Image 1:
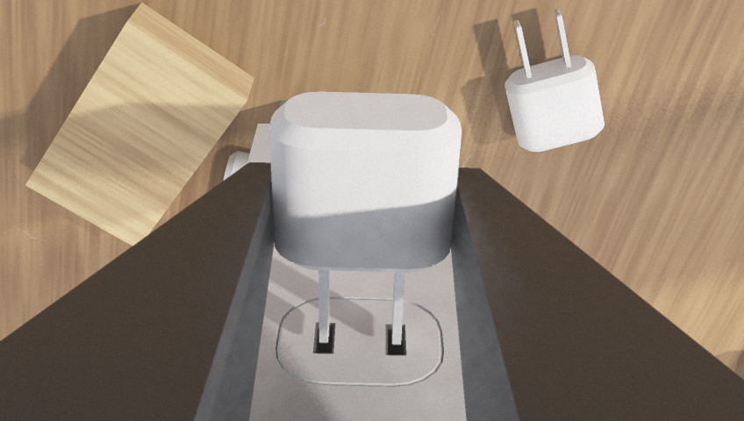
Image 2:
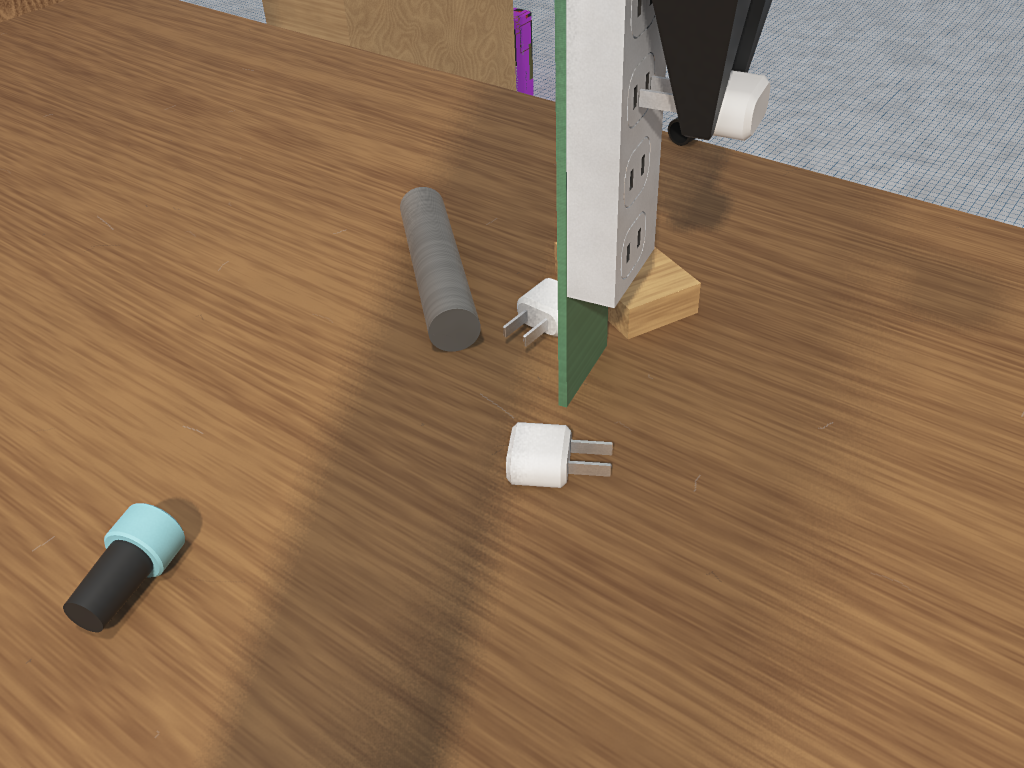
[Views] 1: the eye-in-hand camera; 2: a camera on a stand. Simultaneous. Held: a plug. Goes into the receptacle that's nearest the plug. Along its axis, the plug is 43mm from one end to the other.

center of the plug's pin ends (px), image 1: x=360, y=333
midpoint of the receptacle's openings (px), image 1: x=360, y=338
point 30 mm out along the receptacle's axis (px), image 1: x=363, y=194
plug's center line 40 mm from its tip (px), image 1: x=365, y=130
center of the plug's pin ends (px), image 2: x=644, y=90
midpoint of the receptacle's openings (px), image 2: x=641, y=90
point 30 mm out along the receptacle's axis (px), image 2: x=720, y=102
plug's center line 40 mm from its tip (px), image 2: x=751, y=107
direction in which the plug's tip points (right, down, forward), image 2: [-0.90, -0.25, 0.36]
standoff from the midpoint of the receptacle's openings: 1.4 mm
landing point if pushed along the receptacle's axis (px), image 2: x=641, y=90
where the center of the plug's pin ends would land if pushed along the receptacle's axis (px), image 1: x=360, y=339
